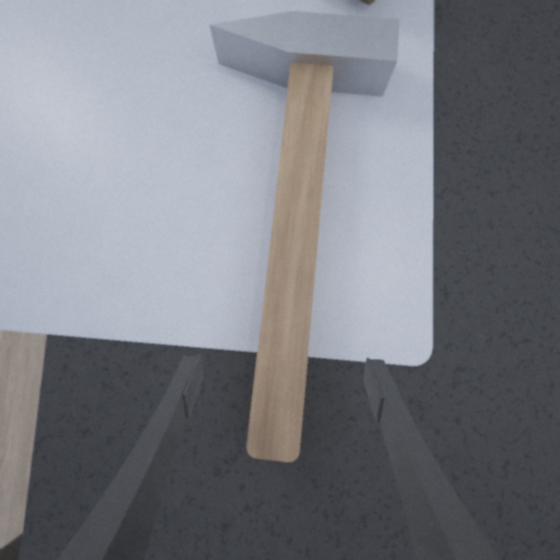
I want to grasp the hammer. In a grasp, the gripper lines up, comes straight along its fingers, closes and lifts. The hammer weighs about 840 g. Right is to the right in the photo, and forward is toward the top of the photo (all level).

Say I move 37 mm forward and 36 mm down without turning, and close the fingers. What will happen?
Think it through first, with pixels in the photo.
Open fingertips: (218, 299) and (347, 301)
Their height above the table: 11 mm
Way in: clear.
The fingers overlap it by 20 mm from their tips.
Width at the pads: 29 mm
Once gripped, the pads press on it about 5° from head-on.
Weight: about 840 g
Center of mass: (316, 74)
That's more twist than the pads can resist.
Answer: It swings in the fingers, since they grip too far from its center of mass.

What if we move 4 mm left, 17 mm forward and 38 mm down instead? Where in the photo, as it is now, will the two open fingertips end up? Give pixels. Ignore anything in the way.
(212, 331) and (342, 333)

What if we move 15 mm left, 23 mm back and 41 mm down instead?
(192, 400) and (324, 403)

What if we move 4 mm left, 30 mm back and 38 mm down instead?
(209, 413) and (344, 416)

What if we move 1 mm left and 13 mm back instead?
(199, 393) and (364, 397)

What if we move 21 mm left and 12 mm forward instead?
(160, 340) and (319, 343)

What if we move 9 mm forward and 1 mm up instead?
(202, 346) and (364, 349)

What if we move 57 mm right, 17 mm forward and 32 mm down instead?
(312, 332) and (447, 334)

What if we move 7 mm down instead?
(205, 364) and (361, 367)
